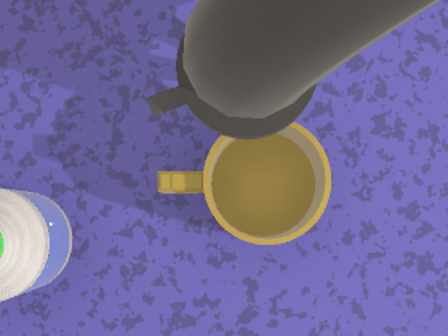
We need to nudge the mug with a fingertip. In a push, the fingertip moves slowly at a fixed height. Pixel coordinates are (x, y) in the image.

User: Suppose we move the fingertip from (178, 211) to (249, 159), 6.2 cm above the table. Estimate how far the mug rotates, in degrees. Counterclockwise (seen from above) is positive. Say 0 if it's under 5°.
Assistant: -22

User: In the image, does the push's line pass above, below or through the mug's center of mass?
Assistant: Above it

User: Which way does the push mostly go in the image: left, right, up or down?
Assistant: right
